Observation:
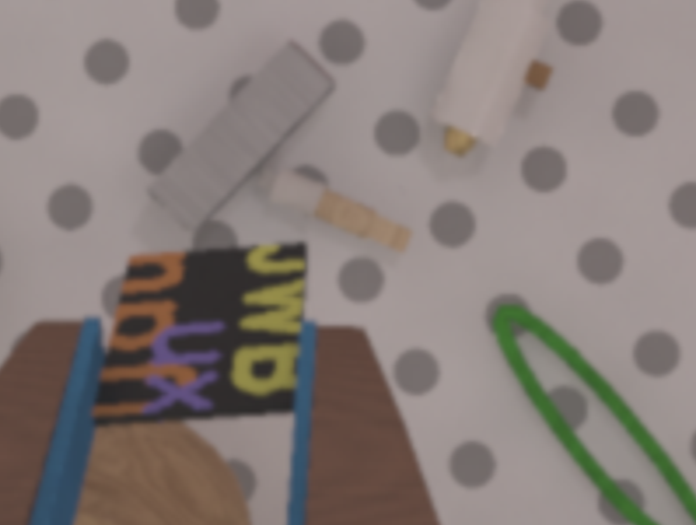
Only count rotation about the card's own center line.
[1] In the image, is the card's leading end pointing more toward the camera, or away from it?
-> away

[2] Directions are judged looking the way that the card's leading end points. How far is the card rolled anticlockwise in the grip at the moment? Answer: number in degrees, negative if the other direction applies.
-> +7

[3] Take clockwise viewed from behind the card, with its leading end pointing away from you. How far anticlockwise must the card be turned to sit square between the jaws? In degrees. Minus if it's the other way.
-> -7

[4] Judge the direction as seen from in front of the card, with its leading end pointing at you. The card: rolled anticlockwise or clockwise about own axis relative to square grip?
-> clockwise
